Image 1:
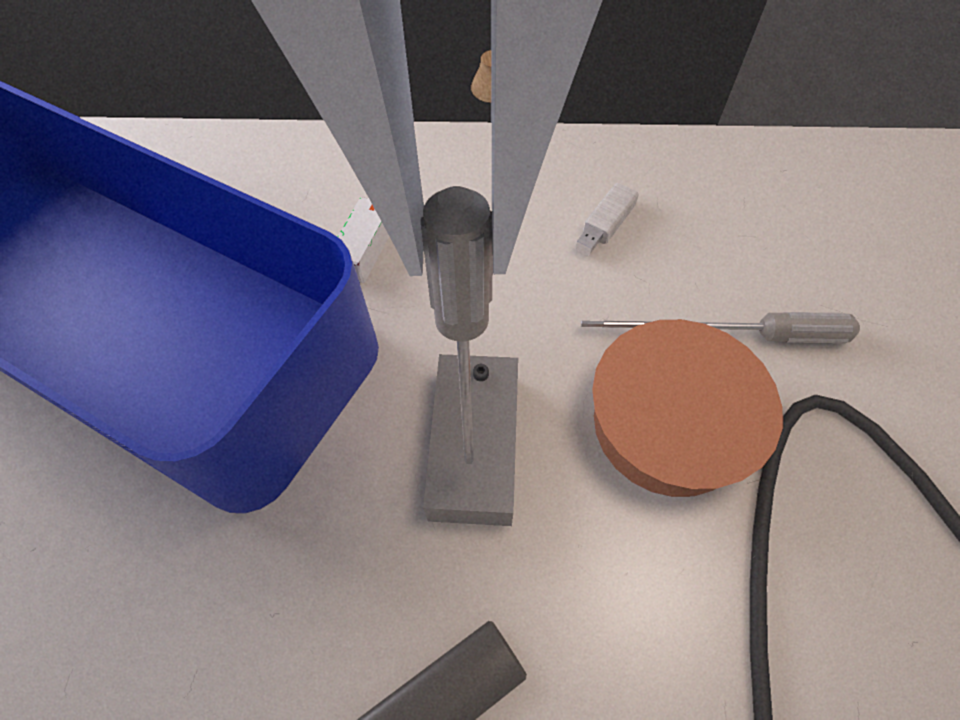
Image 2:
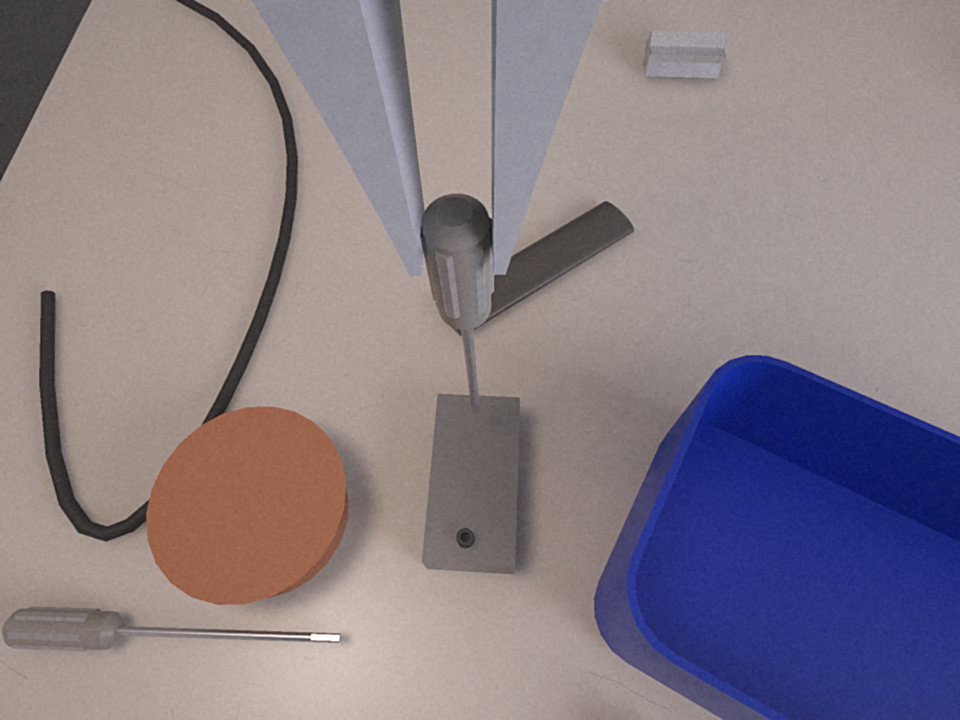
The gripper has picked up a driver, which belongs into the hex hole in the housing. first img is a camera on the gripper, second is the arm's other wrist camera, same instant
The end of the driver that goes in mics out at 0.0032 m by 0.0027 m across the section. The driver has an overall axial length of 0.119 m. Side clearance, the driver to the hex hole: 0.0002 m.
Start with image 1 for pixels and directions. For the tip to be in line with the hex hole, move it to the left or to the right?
Right
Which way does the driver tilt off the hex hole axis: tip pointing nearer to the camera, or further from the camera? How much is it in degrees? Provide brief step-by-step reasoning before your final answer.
If it were straight, the driver would be seen about 19° from end-on
It's seen about 23° from end-on
Its back end leans 23 - 19 = 4° further from the camera, so its tip points nearer to the camera
=> 4° nearer
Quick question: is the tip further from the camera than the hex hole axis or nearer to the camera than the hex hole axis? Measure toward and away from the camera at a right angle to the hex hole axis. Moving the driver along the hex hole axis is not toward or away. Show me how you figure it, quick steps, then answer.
Tip at [469, 460], hex hole at [480, 370]
Gap along the axis ≈ 13.2 mm
Pushed straight in, it lands at [470, 472]
Its miss has a component of 101.8 px nearer to the camera
Scale that way ≈ 2.44 px/mm
Offset = 101.8 / 2.44 = 41.7 mm
=> Nearer
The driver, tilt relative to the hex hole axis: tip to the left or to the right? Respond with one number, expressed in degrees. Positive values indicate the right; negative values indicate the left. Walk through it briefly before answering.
Tip at [469, 460]
50 mm back along its center line: [465, 388]
If it were straight, that would be at [463, 399]
The difference has a component of 2.1 px to the right
At about 3.64 px/mm, that's 2.1 / 3.64 = 0.6 mm
Its back end leans asin(0.6 / 50) = 1° that way, so its tip points to the left
=> -1
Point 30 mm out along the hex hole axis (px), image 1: [479, 330]
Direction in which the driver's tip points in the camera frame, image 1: [0.01, 0.55, 0.84]
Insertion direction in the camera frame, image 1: [0.02, 0.49, 0.87]
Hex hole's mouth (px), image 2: [465, 537]
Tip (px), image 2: [475, 409]
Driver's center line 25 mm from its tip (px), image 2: [473, 386]
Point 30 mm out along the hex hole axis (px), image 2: [461, 519]
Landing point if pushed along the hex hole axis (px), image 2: [476, 422]
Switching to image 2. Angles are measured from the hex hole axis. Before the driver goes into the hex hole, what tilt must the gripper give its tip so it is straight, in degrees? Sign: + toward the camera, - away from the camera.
+4°
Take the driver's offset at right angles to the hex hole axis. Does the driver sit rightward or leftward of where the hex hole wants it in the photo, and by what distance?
Rightward, 8.9 mm
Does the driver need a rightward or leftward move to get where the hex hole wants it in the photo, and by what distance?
Leftward, 8.9 mm
